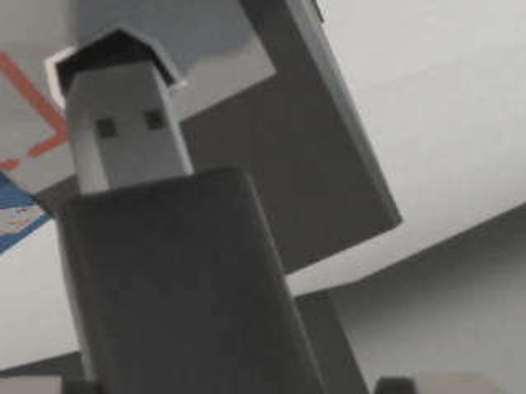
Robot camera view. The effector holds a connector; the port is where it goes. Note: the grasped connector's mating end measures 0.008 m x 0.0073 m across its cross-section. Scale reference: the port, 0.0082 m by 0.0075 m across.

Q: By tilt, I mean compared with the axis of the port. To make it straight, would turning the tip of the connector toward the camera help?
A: No
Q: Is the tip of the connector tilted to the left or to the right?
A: The tip is tilted to the left.
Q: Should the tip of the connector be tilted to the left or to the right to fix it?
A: The tip should be tilted to the right.
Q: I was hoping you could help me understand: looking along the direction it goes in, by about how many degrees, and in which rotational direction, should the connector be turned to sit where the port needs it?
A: 26° counterclockwise
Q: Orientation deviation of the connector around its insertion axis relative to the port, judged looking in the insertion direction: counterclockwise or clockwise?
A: clockwise
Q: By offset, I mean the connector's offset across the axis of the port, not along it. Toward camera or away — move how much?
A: 0.8 mm toward the camera.
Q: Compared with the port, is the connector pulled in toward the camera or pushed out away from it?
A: Pushed out
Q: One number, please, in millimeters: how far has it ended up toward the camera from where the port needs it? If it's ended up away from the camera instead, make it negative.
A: -0.8 mm
